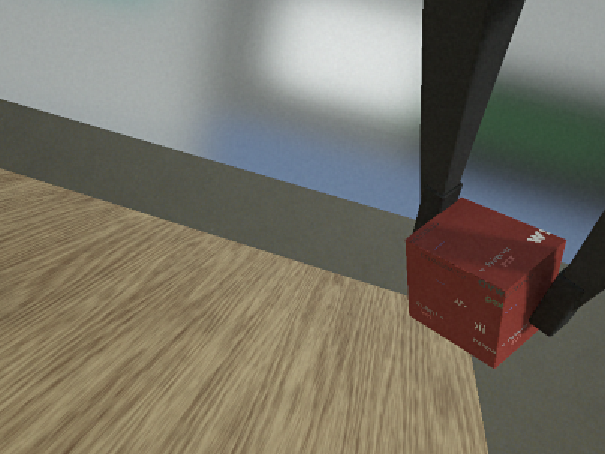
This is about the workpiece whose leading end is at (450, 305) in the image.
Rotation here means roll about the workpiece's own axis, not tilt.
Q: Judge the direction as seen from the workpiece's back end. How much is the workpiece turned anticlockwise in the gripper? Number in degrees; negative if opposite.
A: -13
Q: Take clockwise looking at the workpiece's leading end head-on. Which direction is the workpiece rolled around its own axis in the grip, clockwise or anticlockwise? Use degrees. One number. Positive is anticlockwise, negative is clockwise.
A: 13
